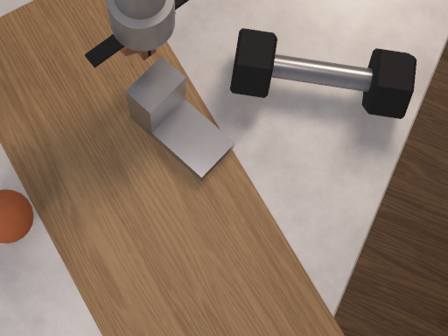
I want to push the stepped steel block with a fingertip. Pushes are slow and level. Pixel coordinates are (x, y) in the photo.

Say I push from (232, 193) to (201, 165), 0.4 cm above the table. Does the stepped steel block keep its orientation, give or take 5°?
Yes
